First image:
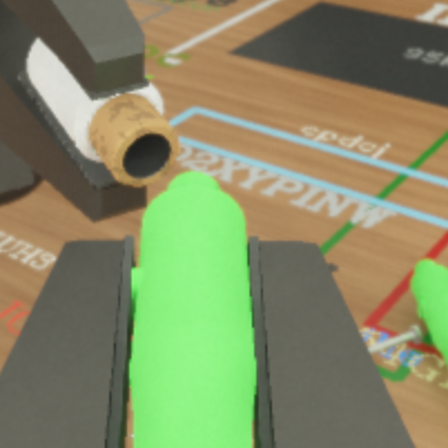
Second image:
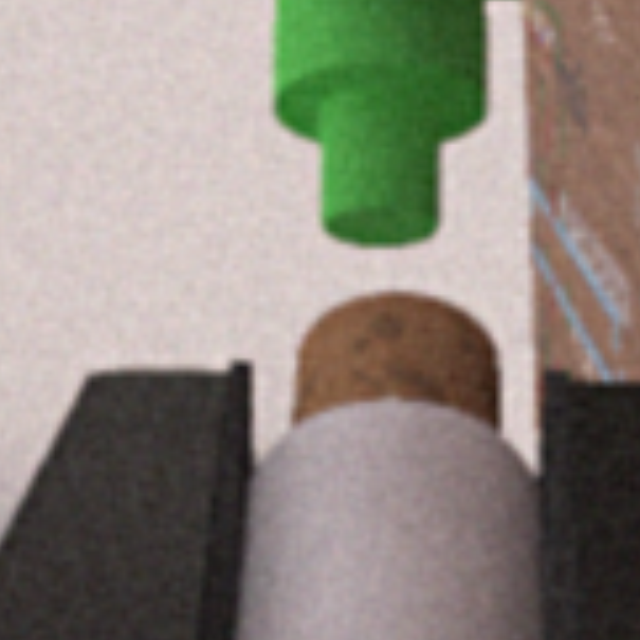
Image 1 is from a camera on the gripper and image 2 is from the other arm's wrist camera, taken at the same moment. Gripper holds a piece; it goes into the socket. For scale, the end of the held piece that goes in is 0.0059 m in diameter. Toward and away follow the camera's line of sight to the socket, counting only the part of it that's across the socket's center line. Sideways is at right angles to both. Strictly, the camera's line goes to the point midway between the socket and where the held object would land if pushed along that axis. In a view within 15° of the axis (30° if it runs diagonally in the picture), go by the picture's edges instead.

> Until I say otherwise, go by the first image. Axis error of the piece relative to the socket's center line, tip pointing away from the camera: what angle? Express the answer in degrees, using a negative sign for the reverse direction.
16
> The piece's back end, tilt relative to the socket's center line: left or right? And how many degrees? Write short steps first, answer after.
Tip at [193, 193]
30 mm back along its center line: [193, 400]
If it were straight, that would be at [348, 380]
The difference has a component of 131.1 px left
At about 11.79 px/mm, that's 131.1 / 11.79 = 11.1 mm
Its back end leans asin(11.1 / 30) = 22° that way, so its tip points right
Final answer: 22° left
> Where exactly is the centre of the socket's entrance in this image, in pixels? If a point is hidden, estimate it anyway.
[147, 156]
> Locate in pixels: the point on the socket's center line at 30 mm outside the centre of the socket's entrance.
[277, 319]
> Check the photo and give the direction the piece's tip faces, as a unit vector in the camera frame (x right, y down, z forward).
[0.00, -0.46, 0.89]
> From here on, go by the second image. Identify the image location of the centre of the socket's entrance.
[398, 360]
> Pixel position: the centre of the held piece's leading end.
[381, 227]
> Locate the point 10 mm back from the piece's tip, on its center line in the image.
[381, 41]
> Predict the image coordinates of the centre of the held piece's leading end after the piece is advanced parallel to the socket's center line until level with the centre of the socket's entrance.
[375, 377]
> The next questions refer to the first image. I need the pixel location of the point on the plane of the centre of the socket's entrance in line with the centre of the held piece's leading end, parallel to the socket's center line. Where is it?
[155, 146]
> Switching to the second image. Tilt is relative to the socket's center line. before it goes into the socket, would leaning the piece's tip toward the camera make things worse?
no
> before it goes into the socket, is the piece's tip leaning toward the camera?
no
